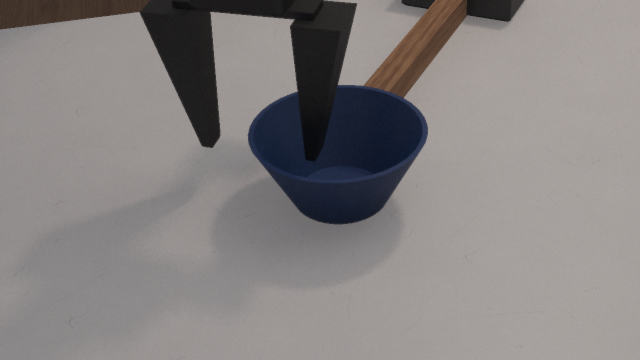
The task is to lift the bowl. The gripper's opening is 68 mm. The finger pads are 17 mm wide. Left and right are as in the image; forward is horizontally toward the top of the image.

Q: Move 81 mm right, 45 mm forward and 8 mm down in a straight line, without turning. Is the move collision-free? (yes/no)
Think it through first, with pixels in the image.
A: Path of the gripper's tip: [262, 148] to [377, 118]
Height above the table: 31 mm to 23 mm
After 44 mm, a finger hits the bowl at [378, 132].
Answer: no
